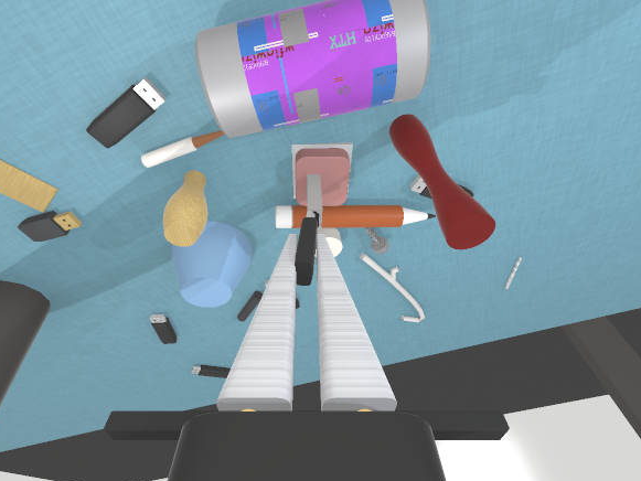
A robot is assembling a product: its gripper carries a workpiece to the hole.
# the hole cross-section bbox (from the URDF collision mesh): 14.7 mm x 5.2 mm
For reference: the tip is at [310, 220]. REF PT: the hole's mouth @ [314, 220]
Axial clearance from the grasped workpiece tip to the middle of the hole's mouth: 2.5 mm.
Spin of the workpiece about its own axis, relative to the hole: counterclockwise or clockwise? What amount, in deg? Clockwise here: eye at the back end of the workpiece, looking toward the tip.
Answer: 0°
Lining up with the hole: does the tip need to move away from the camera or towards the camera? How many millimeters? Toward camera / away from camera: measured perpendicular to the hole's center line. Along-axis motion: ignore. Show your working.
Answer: Tip at [310, 220], hole at [314, 220]
Gap along the axis ≈ 2.5 mm
Pushed straight in, it lands at [310, 218]
Its miss has a component of 2.5 px towards the camera
Scale that way ≈ 1.25 px/mm
Offset = 2.5 / 1.25 = 2.0 mm
Final answer: 2.0 mm away
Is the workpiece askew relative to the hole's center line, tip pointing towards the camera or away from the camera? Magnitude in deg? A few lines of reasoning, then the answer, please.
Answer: If it were straight, the workpiece would be seen about 41° from end-on
It's seen about 31° from end-on
Its back end leans 41 - 31 = 10° towards the camera, so its tip points away from the camera
Final answer: 10° away
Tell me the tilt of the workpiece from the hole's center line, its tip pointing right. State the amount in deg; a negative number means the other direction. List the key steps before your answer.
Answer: Tip at [310, 220]
30 mm back along its center line: [306, 250]
If it were straight, that would be at [311, 257]
The difference has a component of 5.0 px left
At about 1.88 px/mm, that's 5.0 / 1.88 = 2.7 mm
Its back end leans asin(2.7 / 30) = 5° that way, so its tip points right
Final answer: 5
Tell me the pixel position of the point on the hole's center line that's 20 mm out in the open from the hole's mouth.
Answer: [315, 243]
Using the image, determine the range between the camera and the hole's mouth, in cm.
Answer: 20.2 cm
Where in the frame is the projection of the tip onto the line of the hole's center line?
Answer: [314, 223]
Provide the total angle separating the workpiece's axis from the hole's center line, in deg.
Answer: 11
